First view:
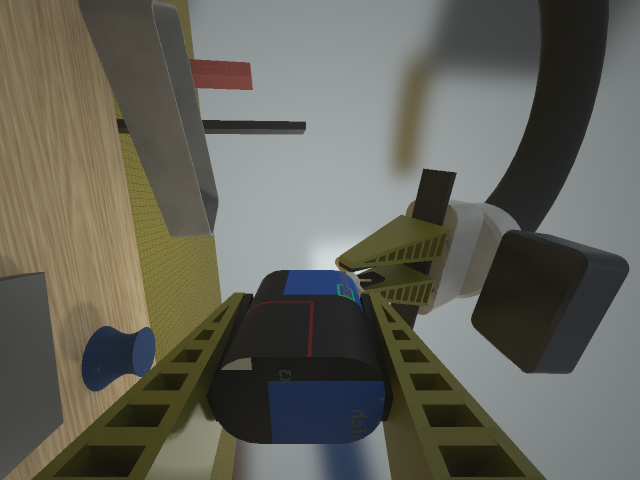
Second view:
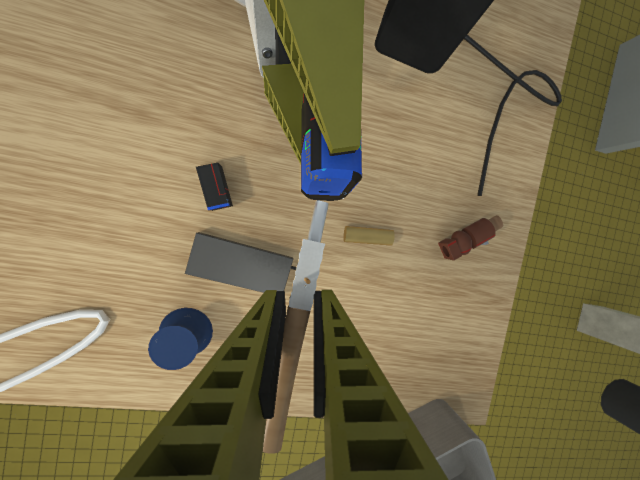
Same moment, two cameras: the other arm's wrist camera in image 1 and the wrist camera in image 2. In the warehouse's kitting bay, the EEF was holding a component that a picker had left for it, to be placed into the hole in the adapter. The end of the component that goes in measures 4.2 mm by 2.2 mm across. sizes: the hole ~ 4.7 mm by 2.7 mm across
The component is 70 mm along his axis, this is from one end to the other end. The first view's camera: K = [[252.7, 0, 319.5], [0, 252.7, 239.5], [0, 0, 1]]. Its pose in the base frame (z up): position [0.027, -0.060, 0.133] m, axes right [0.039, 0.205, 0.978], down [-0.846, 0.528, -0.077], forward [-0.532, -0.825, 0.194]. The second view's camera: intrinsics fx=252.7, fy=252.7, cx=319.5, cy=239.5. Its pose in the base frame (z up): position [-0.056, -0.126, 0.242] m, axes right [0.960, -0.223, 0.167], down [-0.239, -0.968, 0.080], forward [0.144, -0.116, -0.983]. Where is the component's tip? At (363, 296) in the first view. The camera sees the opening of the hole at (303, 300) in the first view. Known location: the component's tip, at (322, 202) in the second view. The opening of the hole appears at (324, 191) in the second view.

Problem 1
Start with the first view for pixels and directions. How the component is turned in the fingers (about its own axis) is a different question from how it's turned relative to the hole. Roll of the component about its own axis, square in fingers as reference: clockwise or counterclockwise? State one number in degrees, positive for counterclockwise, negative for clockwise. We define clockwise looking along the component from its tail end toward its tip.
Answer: -5.8
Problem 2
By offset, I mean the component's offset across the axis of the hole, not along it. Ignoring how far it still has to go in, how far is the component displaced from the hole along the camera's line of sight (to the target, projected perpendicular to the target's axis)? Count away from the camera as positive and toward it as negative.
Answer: +7.0 mm
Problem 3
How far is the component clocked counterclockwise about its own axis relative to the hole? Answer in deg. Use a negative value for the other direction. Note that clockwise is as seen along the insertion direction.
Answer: 1.3
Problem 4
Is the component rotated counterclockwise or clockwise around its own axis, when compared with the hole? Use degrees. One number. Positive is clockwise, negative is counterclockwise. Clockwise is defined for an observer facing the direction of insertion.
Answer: -1.3
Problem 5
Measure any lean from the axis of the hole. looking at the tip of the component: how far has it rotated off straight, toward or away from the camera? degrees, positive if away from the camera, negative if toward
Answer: -11.2°
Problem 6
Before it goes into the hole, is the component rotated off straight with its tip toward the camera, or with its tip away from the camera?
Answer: It's rotated with its tip toward the camera.
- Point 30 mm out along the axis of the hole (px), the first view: (307, 265)
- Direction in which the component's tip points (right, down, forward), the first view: [0.06, 0.10, -0.99]
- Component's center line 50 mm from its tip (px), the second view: (285, 372)
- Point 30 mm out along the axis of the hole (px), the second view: (324, 268)
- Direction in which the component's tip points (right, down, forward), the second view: [0.21, -0.97, 0.10]
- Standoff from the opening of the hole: 10.6 mm
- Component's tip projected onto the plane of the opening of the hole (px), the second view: (322, 168)
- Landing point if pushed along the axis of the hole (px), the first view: (368, 312)
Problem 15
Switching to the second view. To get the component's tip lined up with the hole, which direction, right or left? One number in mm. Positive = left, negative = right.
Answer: -0.8
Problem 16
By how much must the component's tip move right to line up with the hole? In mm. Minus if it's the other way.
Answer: 0.8
